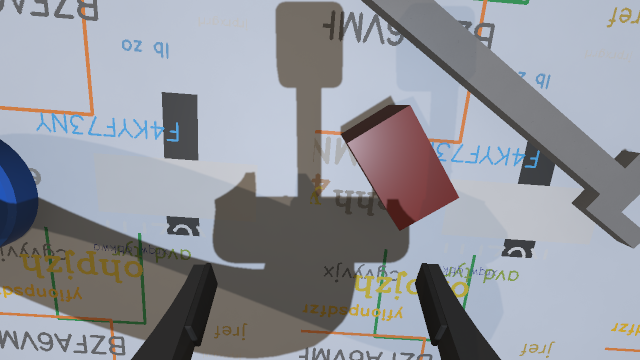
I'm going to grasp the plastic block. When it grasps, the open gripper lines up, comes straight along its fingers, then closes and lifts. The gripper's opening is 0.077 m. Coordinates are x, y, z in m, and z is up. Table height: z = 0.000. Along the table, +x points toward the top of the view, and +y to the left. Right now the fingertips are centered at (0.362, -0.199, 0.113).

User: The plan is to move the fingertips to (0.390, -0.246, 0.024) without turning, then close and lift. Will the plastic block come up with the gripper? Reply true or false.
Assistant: true

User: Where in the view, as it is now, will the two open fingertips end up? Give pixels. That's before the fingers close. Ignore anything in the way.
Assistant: (331, 160) and (452, 160)

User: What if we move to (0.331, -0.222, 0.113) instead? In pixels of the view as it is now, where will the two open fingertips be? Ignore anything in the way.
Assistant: (279, 343) and (470, 342)

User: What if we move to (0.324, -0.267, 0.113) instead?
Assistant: (388, 356) and (575, 355)

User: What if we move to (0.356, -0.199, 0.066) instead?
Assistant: (244, 238) and (390, 238)

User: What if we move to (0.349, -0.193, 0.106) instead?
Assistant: (209, 294) and (396, 294)

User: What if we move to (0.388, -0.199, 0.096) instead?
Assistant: (222, 195) and (409, 196)

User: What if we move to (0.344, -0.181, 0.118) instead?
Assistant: (167, 325) and (372, 325)
